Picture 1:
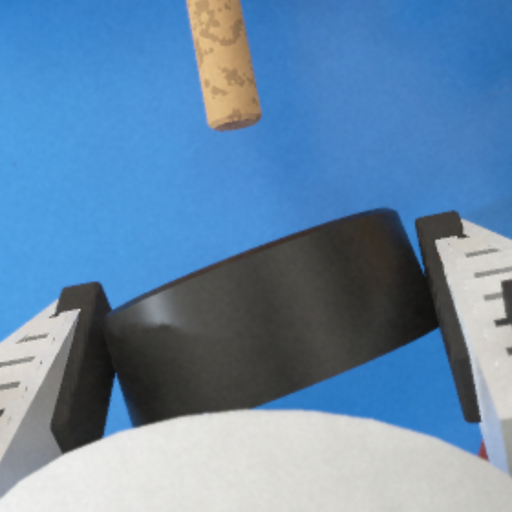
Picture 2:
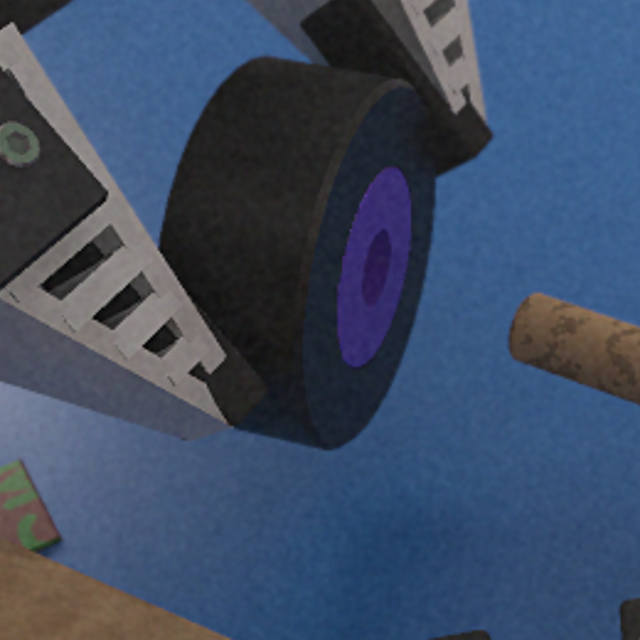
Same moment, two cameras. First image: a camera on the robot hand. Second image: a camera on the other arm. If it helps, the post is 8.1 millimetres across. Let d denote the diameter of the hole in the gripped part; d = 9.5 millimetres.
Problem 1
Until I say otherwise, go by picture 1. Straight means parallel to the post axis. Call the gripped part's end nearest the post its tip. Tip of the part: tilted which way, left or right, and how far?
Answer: 10° to the left
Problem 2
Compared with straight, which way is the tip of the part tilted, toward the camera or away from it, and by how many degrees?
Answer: Away from the camera, 2°
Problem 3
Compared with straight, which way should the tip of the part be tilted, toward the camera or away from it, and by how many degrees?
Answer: Toward the camera, 2°
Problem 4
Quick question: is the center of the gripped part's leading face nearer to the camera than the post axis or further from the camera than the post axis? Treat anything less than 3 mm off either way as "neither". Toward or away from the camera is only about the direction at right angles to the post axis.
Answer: neither
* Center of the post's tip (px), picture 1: (236, 125)
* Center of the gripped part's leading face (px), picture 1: (249, 264)
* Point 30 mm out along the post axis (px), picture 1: (274, 332)
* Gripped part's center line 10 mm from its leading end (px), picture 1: (274, 332)
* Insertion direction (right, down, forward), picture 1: [-0.18, -0.95, 0.25]
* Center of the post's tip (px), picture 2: (521, 324)
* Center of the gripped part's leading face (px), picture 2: (376, 268)
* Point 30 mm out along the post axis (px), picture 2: (297, 245)
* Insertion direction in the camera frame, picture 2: [0.90, 0.32, -0.30]
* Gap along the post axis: 20 mm
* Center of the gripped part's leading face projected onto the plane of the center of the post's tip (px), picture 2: (528, 321)
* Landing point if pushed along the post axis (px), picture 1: (225, 128)
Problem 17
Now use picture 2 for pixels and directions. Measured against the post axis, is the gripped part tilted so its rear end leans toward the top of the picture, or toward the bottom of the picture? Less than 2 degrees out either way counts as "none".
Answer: Down
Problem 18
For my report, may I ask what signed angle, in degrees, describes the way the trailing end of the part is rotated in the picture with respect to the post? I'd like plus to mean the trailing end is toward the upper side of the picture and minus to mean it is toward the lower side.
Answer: -7°
